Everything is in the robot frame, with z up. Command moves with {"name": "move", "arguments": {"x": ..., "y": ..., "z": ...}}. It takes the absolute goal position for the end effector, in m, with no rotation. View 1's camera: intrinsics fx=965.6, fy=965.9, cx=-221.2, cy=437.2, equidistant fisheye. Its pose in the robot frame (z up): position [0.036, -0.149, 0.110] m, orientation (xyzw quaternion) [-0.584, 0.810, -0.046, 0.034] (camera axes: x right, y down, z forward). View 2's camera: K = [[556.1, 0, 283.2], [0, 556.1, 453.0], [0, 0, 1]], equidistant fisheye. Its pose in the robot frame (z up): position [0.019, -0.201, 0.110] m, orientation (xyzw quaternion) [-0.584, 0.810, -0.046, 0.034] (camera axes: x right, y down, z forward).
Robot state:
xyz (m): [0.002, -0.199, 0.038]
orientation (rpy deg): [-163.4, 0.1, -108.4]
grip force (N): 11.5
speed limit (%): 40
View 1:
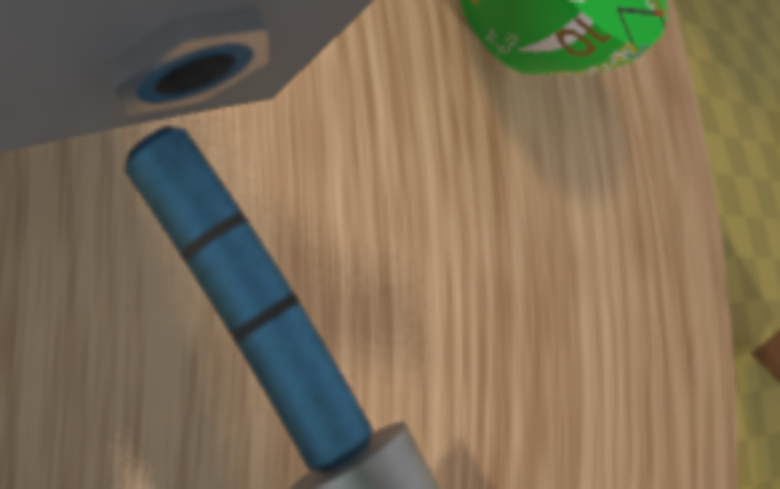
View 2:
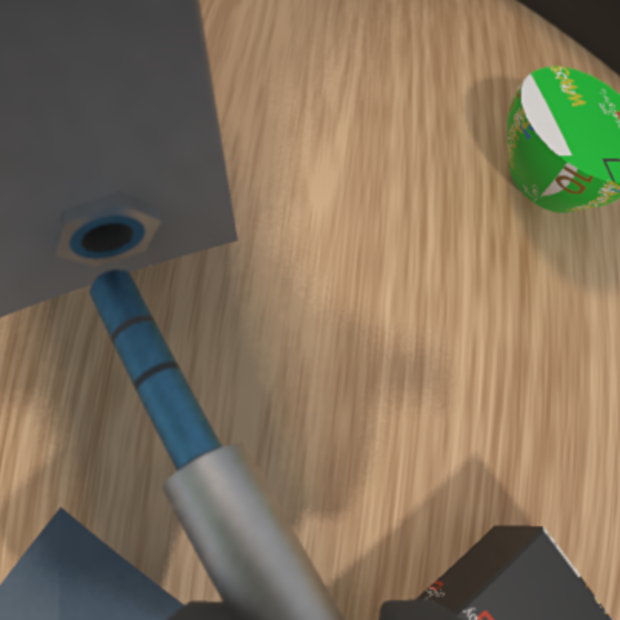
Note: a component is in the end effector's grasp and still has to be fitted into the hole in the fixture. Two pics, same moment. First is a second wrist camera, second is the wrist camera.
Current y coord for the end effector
-0.199
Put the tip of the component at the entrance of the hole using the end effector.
{"name": "move", "arguments": {"x": 0.004, "y": -0.202, "z": 0.045}}
